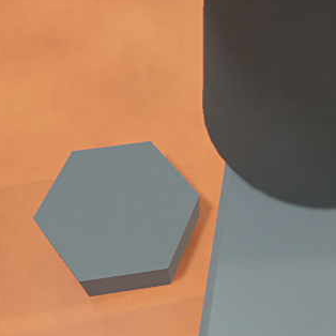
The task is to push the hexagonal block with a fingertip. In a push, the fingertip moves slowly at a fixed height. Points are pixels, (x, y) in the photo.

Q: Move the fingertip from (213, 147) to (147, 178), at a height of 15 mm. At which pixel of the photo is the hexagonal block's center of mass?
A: (120, 217)

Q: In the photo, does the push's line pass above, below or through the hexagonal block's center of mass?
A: Above it

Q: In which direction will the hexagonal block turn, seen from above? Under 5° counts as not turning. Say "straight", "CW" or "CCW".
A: CCW
